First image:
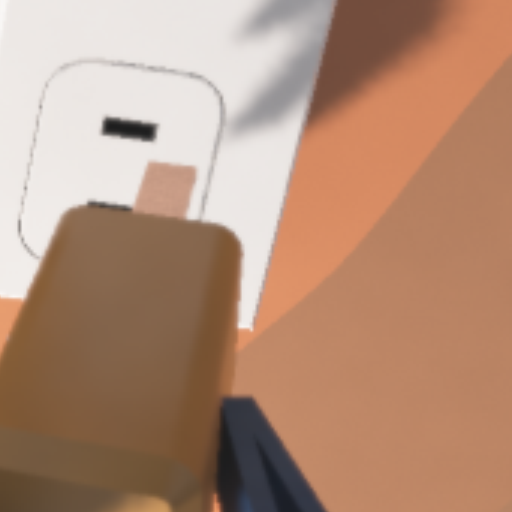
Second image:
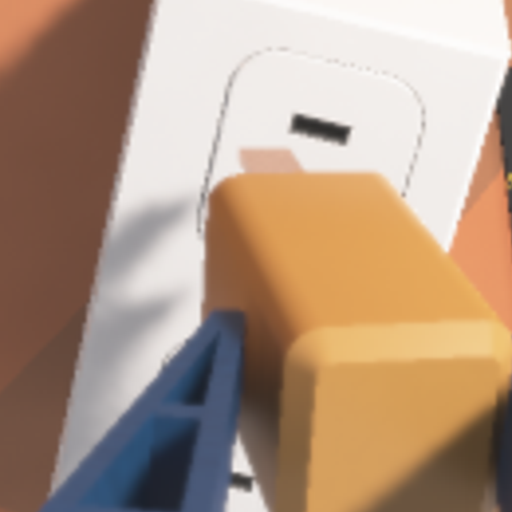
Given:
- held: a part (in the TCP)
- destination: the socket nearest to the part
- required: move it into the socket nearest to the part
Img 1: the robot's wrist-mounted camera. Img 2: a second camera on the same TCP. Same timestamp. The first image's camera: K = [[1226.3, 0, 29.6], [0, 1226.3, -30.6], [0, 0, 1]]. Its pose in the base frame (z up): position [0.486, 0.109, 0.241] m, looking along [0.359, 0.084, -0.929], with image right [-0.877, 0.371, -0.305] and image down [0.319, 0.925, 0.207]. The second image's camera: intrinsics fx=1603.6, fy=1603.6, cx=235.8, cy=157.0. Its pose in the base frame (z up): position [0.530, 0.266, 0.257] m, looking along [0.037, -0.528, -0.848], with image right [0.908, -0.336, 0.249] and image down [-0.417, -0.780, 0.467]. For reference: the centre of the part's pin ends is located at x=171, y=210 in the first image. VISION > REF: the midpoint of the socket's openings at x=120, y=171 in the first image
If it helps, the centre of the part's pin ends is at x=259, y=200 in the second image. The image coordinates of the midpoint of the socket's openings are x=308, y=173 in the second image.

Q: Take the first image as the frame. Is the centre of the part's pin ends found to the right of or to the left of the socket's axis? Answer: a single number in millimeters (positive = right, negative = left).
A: 5.1
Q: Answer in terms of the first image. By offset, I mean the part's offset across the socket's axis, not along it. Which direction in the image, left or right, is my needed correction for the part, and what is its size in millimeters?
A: Left, 5.1 mm
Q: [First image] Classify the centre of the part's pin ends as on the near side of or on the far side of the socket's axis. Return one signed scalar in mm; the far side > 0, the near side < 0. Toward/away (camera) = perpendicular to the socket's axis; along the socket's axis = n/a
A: 2.1
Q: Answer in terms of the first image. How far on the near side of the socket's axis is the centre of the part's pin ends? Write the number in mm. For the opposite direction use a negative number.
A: -2.1
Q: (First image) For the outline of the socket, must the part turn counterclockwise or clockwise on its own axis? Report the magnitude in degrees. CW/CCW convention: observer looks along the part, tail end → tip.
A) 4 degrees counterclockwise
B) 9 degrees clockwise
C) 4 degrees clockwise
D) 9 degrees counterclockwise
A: B
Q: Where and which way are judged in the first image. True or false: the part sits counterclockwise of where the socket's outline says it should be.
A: True.
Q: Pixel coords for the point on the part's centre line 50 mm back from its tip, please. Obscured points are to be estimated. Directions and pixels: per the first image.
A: x=92, y=488
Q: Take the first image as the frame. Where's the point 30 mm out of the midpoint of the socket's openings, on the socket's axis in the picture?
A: x=149, y=285
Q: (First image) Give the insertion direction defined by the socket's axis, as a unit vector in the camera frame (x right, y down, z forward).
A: [-0.04, -0.28, 0.96]
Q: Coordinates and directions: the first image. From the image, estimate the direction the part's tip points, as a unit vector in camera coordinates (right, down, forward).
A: [0.25, -0.34, 0.91]
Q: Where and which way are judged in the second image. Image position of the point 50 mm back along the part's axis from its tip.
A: x=373, y=400
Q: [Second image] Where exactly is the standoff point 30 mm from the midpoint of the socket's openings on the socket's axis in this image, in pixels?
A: x=294, y=287
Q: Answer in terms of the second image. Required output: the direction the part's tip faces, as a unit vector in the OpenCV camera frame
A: [-0.20, -0.35, 0.92]
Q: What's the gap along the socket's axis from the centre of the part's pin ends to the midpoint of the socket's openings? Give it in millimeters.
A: 10.4 mm
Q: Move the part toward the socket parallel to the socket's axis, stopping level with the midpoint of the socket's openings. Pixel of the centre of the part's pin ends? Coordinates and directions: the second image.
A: x=266, y=165
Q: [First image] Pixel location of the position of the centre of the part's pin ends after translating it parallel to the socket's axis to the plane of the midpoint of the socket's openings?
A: x=160, y=175
